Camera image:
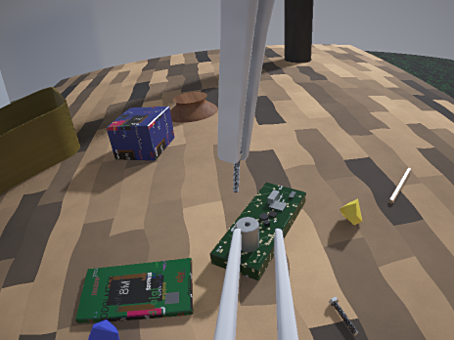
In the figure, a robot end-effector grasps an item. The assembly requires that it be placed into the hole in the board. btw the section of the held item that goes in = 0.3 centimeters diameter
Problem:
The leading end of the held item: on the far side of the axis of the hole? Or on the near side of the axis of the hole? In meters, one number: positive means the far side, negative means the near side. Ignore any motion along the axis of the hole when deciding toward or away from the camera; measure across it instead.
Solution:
0.004

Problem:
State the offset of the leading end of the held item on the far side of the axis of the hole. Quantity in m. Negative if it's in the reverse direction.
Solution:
0.004
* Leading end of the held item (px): x=235, y=191
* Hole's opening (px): x=247, y=224
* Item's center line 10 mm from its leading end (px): x=236, y=175
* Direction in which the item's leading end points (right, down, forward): [-0.09, 0.69, 0.72]
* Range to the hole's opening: 17.7 cm
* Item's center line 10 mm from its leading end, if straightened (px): x=234, y=174
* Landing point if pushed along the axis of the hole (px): x=238, y=220
